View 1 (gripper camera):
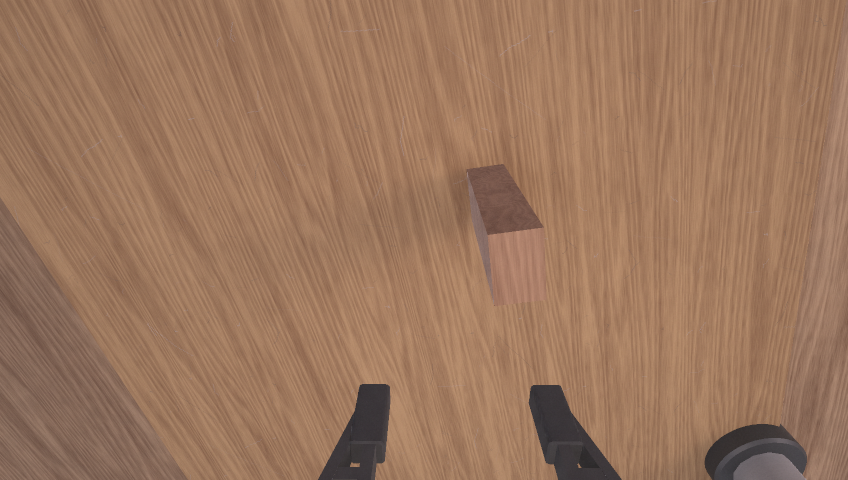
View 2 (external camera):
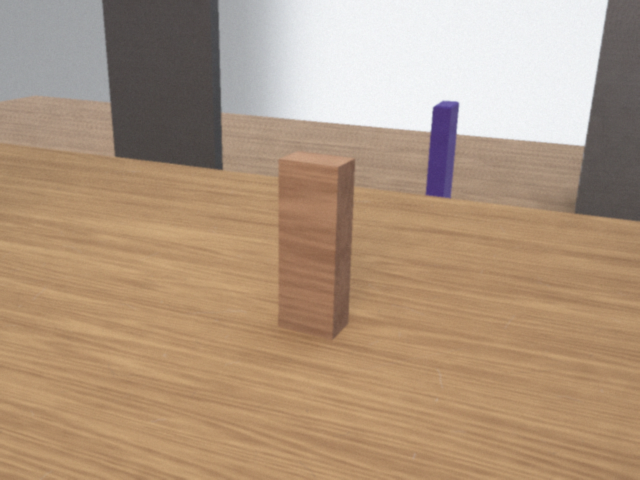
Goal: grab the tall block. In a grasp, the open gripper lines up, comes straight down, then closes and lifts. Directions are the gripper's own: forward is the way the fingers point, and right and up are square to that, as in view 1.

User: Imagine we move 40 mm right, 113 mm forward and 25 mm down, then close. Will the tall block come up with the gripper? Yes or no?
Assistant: Yes
